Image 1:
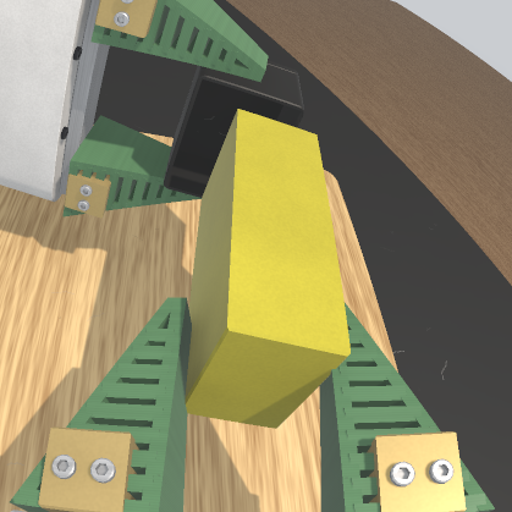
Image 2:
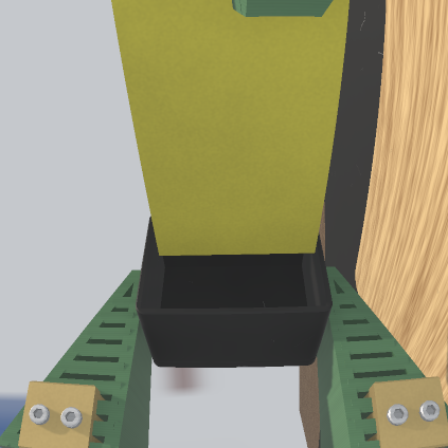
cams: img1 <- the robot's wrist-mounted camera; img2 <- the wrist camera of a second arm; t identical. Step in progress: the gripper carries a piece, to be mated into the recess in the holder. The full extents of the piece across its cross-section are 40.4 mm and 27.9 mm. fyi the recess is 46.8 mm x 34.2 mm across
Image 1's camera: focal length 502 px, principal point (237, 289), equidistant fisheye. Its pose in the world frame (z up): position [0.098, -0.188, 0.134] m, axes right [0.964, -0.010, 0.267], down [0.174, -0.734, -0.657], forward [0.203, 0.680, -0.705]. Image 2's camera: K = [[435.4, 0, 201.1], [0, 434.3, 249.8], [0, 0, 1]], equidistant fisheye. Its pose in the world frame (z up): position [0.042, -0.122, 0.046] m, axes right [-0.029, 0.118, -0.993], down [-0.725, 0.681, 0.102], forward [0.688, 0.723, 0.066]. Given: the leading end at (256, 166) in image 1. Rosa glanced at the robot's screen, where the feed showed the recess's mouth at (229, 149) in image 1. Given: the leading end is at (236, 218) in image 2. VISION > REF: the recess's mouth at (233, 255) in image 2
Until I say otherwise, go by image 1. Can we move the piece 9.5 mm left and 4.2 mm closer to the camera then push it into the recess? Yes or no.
Yes. It's already straight, so go ahead.

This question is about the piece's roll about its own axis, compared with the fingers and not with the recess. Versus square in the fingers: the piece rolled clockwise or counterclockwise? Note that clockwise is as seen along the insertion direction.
Clockwise
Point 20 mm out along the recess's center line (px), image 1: (227, 184)
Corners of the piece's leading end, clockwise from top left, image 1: (238, 109), (314, 134), (270, 216), (203, 197)
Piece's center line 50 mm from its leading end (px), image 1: (256, 272)
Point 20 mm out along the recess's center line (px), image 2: (232, 200)
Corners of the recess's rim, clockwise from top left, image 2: (154, 214), (310, 211), (327, 305), (140, 308)
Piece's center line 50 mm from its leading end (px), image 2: (232, 48)
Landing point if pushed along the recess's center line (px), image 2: (236, 228)
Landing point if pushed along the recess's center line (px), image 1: (256, 160)
